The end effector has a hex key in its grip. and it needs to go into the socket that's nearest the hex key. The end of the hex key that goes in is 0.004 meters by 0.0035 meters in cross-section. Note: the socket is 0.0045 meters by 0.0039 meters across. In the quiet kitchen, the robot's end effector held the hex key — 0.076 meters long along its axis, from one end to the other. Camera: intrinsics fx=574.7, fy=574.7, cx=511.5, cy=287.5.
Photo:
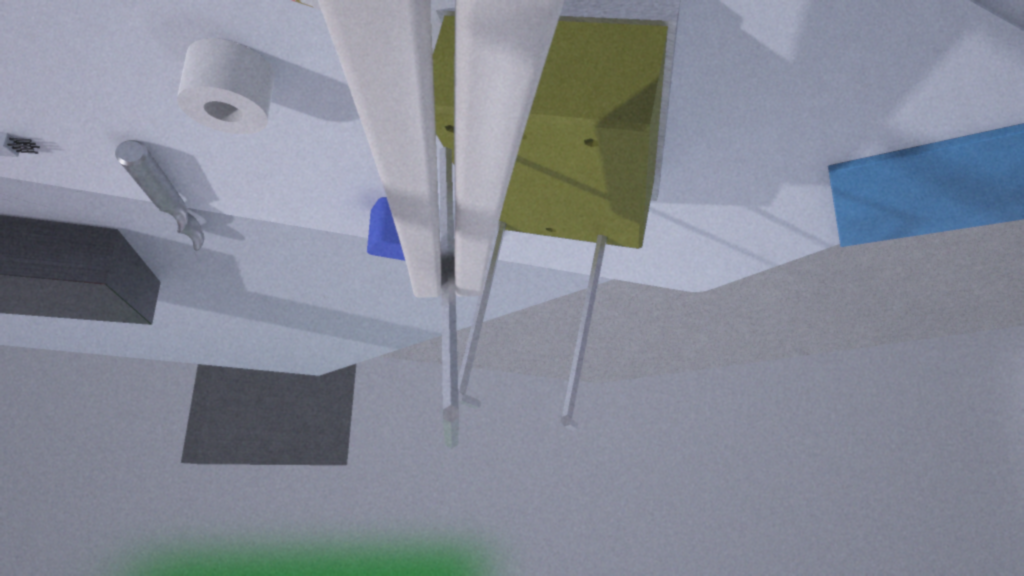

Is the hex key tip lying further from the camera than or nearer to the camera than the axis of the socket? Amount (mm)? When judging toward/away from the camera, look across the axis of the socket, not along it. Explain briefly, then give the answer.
Tip at (445,150), socket at (451,129)
Gap along the axis ≈ 7.8 mm
Pushed straight in, it lands at (452,126)
Its miss has a component of 2.8 px nearer to the camera
Scale that way ≈ 1.69 px/mm
Offset = 2.8 / 1.69 = 1.7 mm
=> nearer, 1.7 mm
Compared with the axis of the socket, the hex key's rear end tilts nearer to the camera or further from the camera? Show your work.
If it were straight, the hex key would be seen about 65° from end-on
It's seen about 50° from end-on
Its rear end leans 65 - 50 = 15° nearer to the camera, so its tip points further from the camera
=> nearer
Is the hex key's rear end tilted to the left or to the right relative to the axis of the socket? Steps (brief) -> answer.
Tip at (445,150)
50 mm back along its center line: (448,315)
If it were straight, that would be at (397,323)
The difference has a component of 45.4 px to the right
At about 4.07 px/mm, that's 45.4 / 4.07 = 11.2 mm
Its rear end leans asin(11.2 / 50) = 13° that way, so its tip points to the left
=> right
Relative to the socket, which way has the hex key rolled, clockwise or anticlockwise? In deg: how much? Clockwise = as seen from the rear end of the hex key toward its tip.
Can't tell exactly from this view: somewhere between 25° clockwise and 8° anticlockwise. I'd look again from closer, or from another side.
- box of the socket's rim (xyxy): [444, 124, 459, 133]
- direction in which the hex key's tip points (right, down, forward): [-0.07, -0.89, 0.44]
